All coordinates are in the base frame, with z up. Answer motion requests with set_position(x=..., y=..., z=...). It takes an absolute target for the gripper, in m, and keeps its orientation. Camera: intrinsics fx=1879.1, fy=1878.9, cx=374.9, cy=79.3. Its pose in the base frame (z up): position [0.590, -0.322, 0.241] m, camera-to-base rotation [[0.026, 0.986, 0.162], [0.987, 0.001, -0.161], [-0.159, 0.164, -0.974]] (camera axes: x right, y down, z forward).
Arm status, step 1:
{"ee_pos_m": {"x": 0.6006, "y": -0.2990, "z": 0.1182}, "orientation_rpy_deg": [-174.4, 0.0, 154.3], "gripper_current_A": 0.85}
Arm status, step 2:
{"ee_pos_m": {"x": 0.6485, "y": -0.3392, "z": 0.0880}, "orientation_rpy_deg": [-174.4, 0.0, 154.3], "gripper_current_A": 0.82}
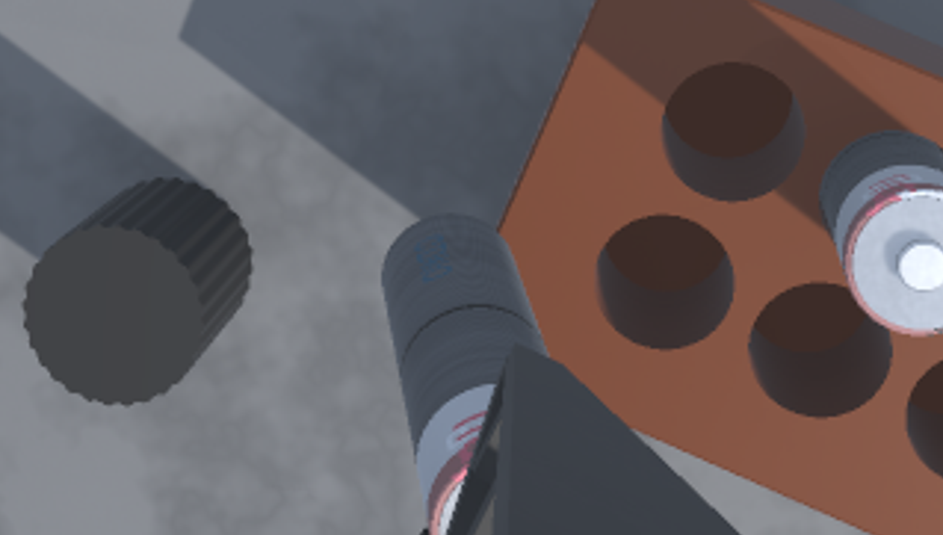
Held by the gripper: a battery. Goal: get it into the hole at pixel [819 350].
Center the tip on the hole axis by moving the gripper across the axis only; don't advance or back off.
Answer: set_position(x=0.6596, y=-0.2996, z=0.0880)
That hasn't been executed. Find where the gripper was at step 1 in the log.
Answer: {"x": 0.6006, "y": -0.2990, "z": 0.1182}
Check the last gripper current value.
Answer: 0.82 A
